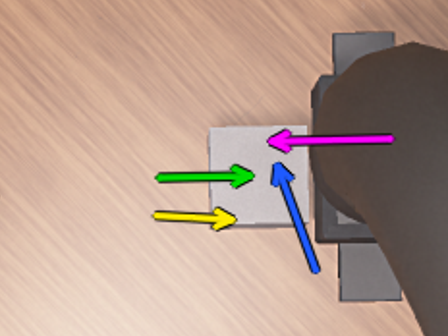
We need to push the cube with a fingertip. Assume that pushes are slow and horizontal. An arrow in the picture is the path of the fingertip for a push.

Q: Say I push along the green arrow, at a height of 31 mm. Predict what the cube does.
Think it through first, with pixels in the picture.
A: The push goes from (159, 177) to (249, 175).
In the picture, it goes mostly right.
The center of mass is at (257, 178).
The push's line passes through the center of mass.
Pushing right, through the center of mass, slides it with almost no turn.
Answer: It slides along with almost no turn.
